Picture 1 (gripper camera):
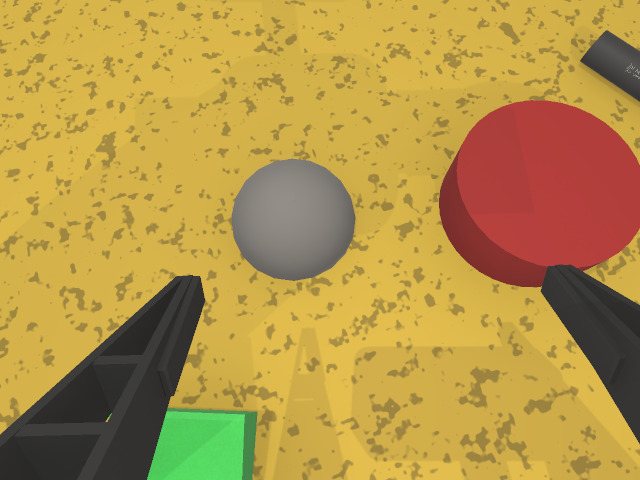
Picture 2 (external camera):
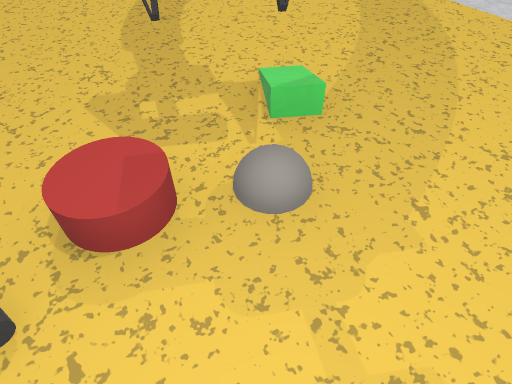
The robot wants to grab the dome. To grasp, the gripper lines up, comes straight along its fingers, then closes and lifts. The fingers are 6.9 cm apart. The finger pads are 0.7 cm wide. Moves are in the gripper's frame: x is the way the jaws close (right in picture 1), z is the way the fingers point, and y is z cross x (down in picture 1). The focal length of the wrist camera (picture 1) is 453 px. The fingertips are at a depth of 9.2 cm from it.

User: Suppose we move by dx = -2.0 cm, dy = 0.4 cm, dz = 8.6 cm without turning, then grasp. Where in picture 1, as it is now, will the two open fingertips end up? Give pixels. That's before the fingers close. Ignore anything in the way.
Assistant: (199, 156) and (385, 150)

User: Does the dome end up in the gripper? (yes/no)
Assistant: no

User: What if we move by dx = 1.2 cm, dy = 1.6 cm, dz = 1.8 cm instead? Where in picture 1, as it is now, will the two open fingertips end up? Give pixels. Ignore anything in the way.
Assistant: (273, 293) and (545, 285)

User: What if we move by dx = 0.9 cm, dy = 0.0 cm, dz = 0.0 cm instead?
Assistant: (247, 286) and (587, 277)

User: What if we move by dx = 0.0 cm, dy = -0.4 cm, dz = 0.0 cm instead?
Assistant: (200, 272) and (547, 262)
